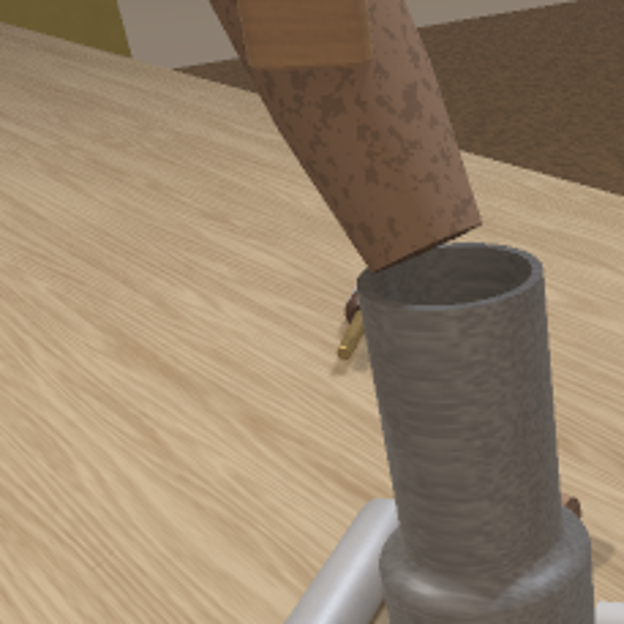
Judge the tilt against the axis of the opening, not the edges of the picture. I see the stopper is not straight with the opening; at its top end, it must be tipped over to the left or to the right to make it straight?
It must be tipped to the right.

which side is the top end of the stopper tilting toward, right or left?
left

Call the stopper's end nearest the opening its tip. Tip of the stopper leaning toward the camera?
Yes

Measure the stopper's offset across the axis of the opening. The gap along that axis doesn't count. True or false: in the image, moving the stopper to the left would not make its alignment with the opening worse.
False

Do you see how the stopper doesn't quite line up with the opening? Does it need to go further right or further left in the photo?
It needs to go further right.
